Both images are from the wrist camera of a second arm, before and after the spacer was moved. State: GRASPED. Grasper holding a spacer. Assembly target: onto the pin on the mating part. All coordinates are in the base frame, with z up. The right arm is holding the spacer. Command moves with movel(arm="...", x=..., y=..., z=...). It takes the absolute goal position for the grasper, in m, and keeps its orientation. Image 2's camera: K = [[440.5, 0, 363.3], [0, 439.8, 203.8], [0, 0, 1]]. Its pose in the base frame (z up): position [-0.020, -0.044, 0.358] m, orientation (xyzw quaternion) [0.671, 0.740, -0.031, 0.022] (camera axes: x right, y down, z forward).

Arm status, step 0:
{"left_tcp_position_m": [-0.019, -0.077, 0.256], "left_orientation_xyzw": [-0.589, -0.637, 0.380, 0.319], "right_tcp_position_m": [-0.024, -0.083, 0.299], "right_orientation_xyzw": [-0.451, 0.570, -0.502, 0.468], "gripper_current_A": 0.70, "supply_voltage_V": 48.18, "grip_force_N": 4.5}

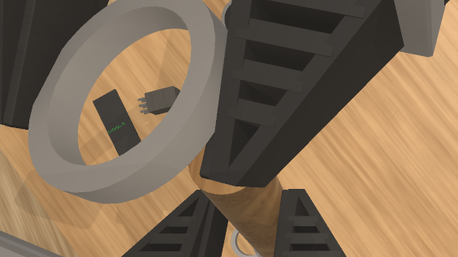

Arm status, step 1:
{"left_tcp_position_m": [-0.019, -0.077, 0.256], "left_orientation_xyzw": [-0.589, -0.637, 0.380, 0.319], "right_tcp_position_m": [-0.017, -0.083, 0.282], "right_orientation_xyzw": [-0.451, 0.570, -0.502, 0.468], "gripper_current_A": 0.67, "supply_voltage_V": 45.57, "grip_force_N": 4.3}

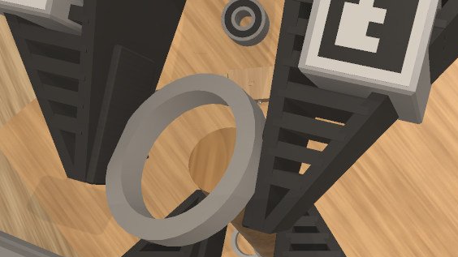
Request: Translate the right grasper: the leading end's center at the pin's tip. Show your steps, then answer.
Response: Now at [-0.017, -0.083, 0.282]
Move by [-0.002, 0.003, -0.006]
x: -0.017 - 0.002 = -0.019
y: -0.083 + 0.003 = -0.080
z: 0.282 - 0.006 = 0.276
Answer: movel(arm="right", x=-0.019, y=-0.080, z=0.276)
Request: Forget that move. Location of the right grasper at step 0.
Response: [-0.024, -0.083, 0.299]
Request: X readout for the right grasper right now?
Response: -0.017 m
